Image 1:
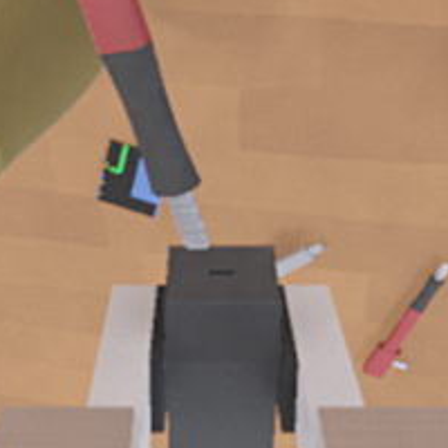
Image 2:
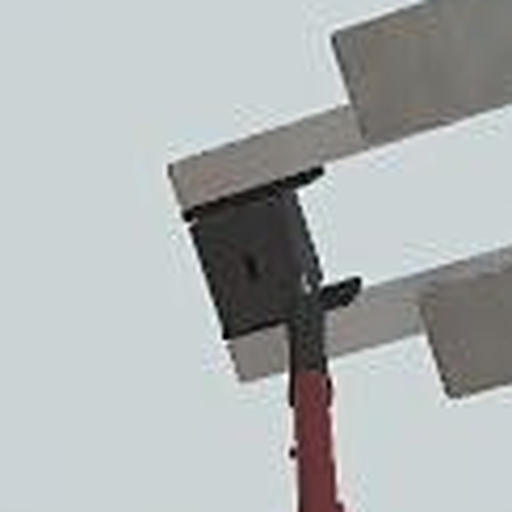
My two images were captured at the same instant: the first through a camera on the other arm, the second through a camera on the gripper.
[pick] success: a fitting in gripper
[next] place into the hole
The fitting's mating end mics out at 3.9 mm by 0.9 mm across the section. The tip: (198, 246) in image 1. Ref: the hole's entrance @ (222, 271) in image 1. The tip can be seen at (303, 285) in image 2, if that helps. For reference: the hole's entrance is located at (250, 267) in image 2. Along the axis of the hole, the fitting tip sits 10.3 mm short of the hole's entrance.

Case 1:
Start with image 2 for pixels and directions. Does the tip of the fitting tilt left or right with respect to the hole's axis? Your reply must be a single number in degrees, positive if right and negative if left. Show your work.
Tip at (303, 285)
50 mm back along its center line: (315, 476)
If it were straight, that would be at (277, 356)
The difference has a component of 37.8 px right
At about 9.22 px/mm, that's 37.8 / 9.22 = 4.1 mm
Its back end leans asin(4.1 / 50) = 5° that way, so its tip points left
Answer: -5

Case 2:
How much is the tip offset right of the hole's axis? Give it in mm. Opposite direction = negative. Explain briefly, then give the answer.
Tip at (303, 285), hole at (250, 267)
Gap along the axis ≈ 10.3 mm
Pushed straight in, it lands at (307, 275)
Its miss has a component of 56.2 px right
Scale that way ≈ 6.66 px/mm
Offset = 56.2 / 6.66 = 8.4 mm
Answer: 8.4

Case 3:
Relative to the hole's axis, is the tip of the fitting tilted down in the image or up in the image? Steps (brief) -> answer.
Tip at (303, 285)
50 mm back along its center line: (315, 476)
If it were straight, that would be at (277, 356)
The difference has a component of 123.4 px down in the image
At about 9.03 px/mm, that's 123.4 / 9.03 = 13.7 mm
Its back end leans asin(13.7 / 50) = 16° that way, so its tip points up in the image
Answer: up
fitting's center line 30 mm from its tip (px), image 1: (129, 56)
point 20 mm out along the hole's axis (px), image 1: (223, 159)
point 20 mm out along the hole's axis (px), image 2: (237, 288)
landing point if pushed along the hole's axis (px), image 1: (198, 304)

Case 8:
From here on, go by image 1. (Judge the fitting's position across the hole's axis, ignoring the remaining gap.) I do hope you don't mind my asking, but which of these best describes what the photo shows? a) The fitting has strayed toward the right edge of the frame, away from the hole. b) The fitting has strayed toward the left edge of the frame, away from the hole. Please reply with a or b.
b

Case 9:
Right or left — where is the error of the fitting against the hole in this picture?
Left
